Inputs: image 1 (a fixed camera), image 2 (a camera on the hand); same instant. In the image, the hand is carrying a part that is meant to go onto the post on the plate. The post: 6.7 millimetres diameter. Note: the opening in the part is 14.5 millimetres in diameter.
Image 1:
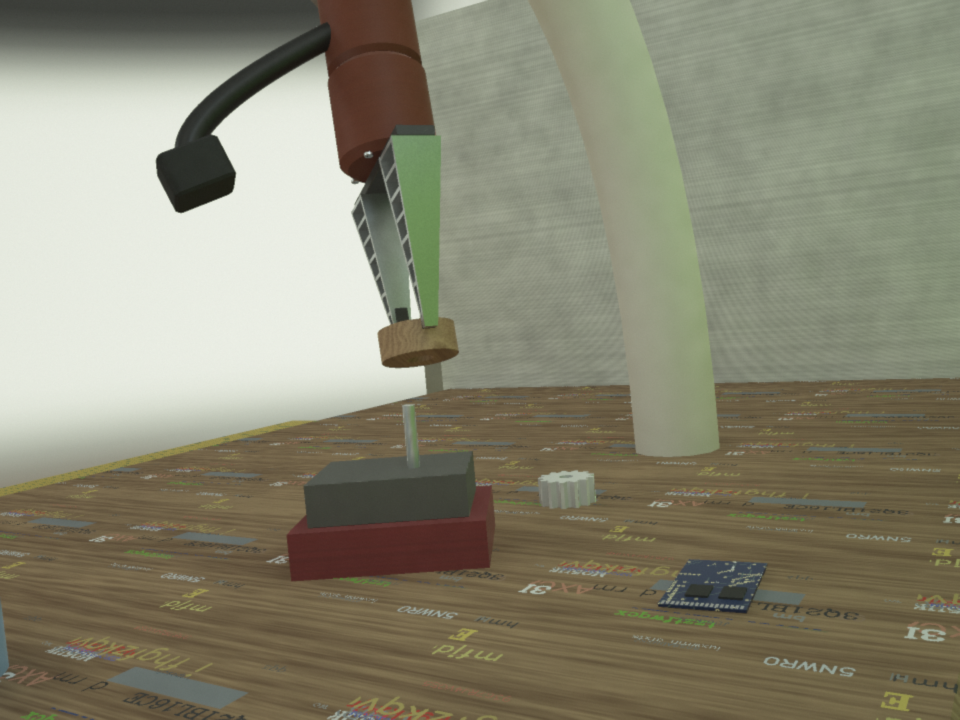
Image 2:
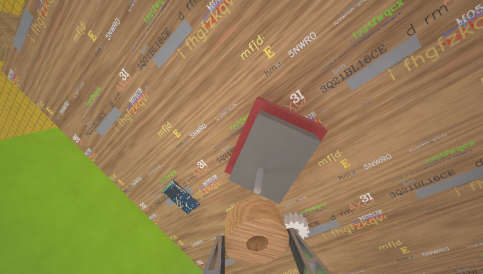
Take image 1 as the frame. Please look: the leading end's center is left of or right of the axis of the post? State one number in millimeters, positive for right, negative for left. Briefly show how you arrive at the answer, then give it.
Leading end at (420, 358), post at (408, 405)
Gap along the axis ≈ 24.0 mm
Pushed straight on, it lands at (424, 403)
Its miss has a component of 16.4 px right
Scale that way ≈ 1.87 px/mm
Offset = 16.4 / 1.87 = 8.8 mm
Answer: 8.8

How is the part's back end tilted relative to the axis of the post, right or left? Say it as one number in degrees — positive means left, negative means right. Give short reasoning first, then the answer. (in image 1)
Leading end at (420, 358)
10 mm back along its center line: (417, 340)
If it were straight, that would be at (418, 340)
The difference has a component of 1.2 px left
At about 1.86 px/mm, that's 1.2 / 1.86 = 0.6 mm
Its back end leans asin(0.6 / 10) = 3° that way, so its leading end points right
Answer: 3

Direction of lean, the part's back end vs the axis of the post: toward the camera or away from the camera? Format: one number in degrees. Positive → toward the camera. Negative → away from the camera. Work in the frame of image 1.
-15

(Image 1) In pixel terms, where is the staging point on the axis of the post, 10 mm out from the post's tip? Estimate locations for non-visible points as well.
(406, 386)

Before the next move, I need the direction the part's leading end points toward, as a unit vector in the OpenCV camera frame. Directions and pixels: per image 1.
[0.17, 0.97, -0.19]

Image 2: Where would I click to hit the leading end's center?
(253, 221)

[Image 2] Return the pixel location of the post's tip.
(257, 190)

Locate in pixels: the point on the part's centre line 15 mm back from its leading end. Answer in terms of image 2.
(256, 240)

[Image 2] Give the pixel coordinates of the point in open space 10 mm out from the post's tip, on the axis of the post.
(256, 198)

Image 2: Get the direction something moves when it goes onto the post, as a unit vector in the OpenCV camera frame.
[0.19, -0.33, 0.92]

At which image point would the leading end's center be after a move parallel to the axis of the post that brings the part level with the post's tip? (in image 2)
(256, 199)
